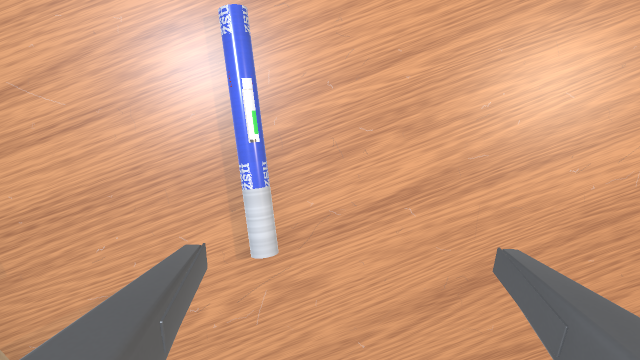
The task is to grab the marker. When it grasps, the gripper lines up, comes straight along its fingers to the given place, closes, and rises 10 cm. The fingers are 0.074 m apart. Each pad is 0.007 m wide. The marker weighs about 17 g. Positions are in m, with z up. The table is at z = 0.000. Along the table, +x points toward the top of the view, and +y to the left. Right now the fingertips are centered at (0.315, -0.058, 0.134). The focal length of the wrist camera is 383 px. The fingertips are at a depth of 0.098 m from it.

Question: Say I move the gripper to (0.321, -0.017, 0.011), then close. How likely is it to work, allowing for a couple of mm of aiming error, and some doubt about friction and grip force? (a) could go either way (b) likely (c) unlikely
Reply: a

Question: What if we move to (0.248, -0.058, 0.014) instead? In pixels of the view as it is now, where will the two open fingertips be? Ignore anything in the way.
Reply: (267, 308) and (394, 309)

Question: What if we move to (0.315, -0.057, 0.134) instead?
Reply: (203, 255) and (491, 259)

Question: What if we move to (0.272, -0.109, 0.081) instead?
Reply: (372, 321) and (553, 323)

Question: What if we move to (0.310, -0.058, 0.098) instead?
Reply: (236, 240) and (446, 243)
